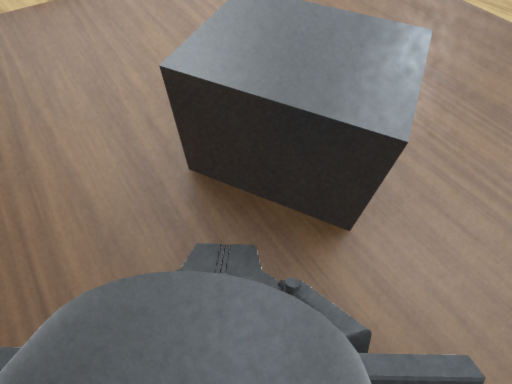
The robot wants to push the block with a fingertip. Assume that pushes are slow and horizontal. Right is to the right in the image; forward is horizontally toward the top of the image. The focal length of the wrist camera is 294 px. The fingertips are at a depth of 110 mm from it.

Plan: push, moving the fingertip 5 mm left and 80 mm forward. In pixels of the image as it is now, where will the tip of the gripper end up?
(224, 109)

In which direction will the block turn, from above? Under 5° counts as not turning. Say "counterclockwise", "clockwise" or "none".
clockwise

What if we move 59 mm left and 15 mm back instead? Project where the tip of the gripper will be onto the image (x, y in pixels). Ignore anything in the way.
(52, 295)
